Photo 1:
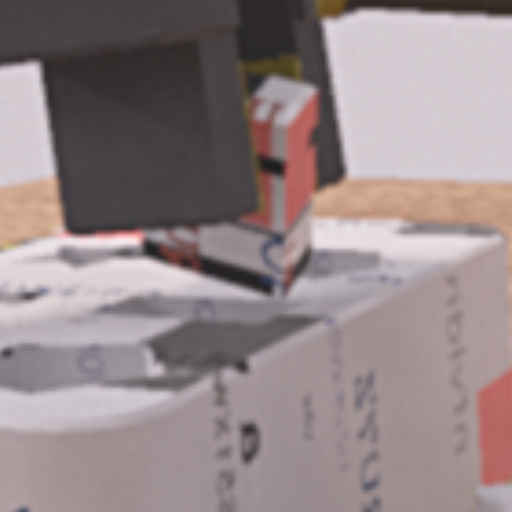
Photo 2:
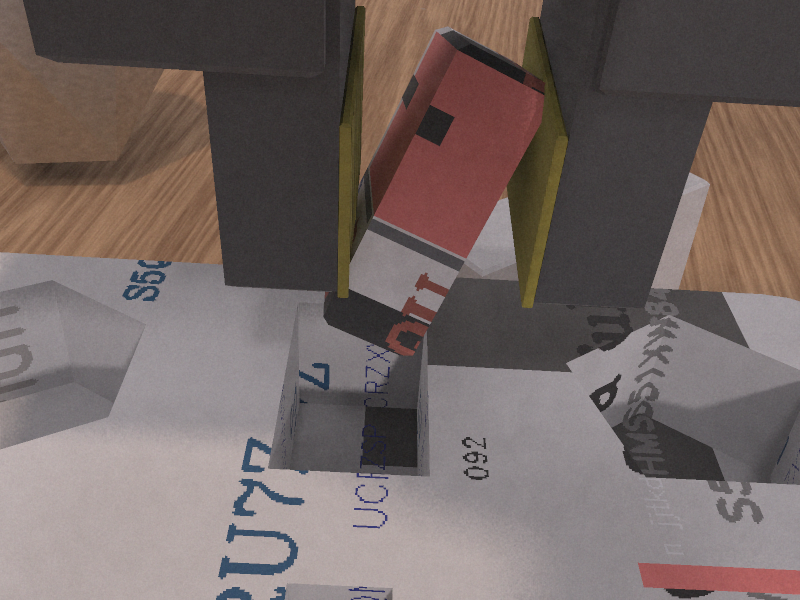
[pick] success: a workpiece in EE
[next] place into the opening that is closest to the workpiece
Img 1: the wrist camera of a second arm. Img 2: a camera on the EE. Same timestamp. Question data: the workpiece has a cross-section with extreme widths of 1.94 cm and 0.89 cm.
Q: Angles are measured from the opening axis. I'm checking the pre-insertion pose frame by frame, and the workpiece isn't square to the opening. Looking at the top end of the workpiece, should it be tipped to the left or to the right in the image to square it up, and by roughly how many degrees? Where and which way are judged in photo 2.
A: To the left, about 23.6°
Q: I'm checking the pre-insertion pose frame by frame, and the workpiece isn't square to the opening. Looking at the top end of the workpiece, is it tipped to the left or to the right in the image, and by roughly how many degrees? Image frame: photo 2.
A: To the right, about 23.6°
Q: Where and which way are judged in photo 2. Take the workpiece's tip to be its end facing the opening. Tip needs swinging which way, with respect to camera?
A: Away from the camera.
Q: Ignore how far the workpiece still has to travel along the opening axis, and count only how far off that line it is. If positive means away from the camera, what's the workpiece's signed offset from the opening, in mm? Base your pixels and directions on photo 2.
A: +4.9 mm
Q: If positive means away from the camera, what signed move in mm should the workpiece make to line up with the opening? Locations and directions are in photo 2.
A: -4.9 mm
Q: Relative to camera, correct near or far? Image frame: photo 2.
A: Near
